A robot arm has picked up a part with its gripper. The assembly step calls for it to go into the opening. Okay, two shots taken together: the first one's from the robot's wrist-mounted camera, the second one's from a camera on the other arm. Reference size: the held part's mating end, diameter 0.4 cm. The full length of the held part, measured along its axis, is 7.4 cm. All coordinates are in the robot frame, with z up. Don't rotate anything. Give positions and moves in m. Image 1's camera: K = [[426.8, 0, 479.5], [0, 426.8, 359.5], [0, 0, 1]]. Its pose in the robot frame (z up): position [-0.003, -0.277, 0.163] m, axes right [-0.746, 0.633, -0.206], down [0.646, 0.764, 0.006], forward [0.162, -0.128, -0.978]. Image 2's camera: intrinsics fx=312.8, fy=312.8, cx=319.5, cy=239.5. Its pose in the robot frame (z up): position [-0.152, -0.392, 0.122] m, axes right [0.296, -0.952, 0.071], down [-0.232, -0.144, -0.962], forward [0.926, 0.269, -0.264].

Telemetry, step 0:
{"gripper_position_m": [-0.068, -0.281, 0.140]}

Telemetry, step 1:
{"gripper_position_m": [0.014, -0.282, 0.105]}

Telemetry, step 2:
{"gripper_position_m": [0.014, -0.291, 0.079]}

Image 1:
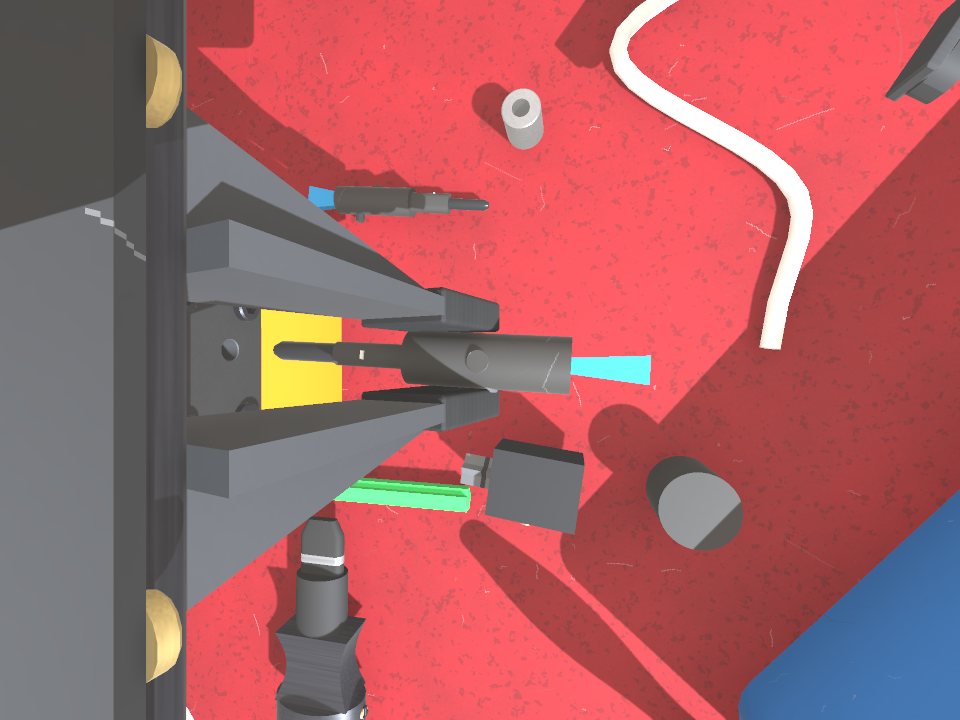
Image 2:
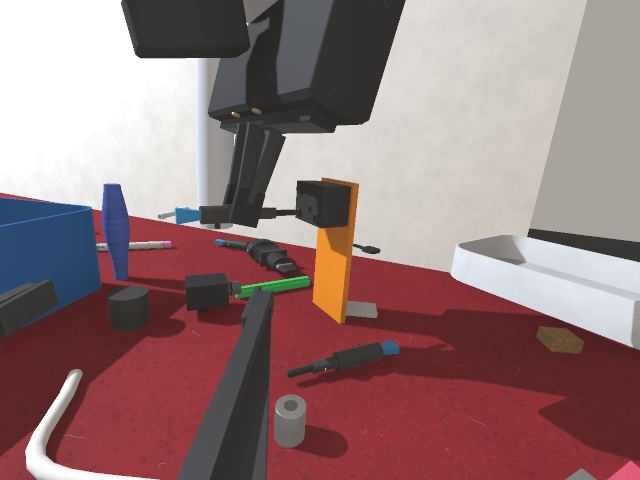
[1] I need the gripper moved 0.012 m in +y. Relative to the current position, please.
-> [0.000, 0.012, 0.000]
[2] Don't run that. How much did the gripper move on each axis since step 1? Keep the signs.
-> [0.000, -0.009, -0.026]
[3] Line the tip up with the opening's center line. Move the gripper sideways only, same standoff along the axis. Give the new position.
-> [0.014, -0.291, 0.080]
